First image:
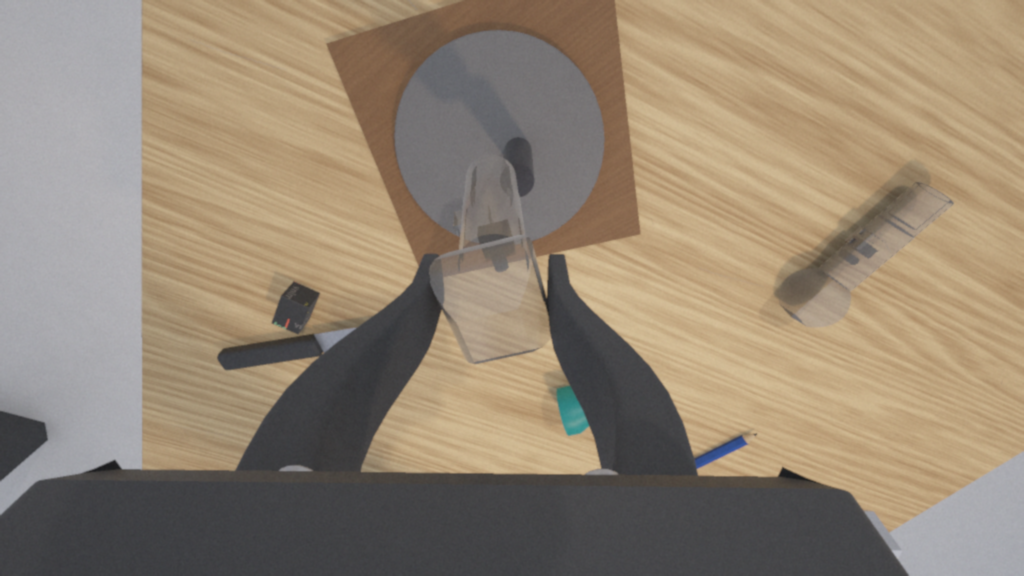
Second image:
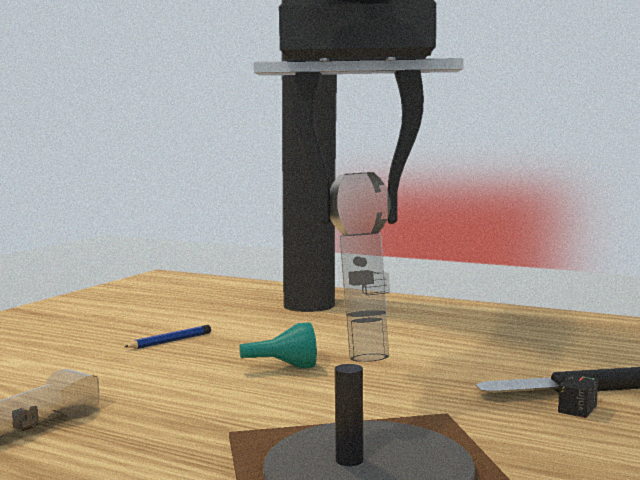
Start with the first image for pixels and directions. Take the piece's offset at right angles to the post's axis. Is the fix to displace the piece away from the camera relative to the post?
Yes
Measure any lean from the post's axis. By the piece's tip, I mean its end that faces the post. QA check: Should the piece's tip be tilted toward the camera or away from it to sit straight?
The tip should be tilted 5.5° away from the camera.
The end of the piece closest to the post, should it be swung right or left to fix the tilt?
It should be swung right.
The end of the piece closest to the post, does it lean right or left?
It leans left.
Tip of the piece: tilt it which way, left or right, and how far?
4.7° to the right
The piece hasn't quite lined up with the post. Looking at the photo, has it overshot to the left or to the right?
It has overshot to the left.
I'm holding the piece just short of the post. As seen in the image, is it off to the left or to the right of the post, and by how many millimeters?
To the left, 12 mm
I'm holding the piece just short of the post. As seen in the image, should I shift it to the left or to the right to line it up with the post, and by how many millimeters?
To the right, 12 mm
